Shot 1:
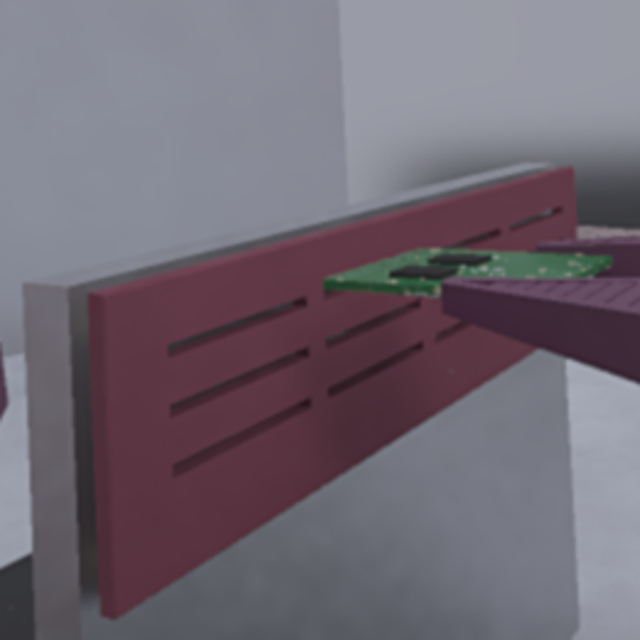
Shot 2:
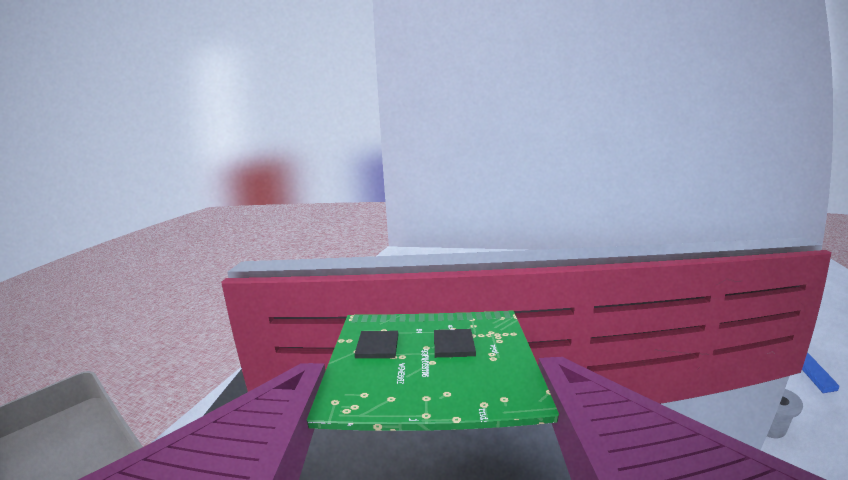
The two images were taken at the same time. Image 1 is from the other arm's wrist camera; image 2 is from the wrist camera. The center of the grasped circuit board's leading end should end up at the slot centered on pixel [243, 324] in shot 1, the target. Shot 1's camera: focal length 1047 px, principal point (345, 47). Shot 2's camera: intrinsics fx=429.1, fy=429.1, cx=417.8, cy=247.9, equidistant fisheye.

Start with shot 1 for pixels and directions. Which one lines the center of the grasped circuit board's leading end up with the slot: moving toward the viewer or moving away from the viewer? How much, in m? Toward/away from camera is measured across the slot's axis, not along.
Toward, 0.0223 m
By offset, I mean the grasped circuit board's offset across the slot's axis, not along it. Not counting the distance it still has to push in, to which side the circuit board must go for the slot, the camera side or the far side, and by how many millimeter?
To the camera side, 22.3 mm.
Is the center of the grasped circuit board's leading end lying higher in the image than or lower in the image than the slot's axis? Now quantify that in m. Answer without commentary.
Higher, 0.0112 m
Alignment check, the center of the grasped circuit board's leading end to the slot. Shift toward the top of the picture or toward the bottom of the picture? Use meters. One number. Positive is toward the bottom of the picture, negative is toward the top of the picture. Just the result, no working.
0.0112
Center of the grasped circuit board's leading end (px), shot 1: (375, 266)
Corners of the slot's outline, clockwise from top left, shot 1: (167, 344), (306, 295), (307, 306), (167, 358)
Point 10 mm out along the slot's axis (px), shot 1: (294, 329)
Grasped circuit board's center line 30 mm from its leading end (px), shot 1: (538, 275)
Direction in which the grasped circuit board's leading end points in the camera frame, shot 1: [-0.86, 0.06, 0.50]
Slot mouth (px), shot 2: (335, 320)
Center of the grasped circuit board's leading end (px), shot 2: (430, 316)
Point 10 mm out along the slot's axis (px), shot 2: (325, 339)
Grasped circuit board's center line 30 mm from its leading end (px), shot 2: (432, 398)
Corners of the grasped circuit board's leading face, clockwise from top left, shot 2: (347, 314), (513, 310), (512, 316), (348, 321)
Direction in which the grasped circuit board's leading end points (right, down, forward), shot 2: [0.02, -0.27, 0.96]
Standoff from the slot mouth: 0.0106 m
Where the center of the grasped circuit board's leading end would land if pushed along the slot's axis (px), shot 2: (431, 297)
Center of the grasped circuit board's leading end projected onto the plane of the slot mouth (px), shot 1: (325, 263)
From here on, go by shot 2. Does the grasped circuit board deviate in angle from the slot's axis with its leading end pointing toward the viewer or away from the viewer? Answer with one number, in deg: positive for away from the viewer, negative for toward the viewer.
1
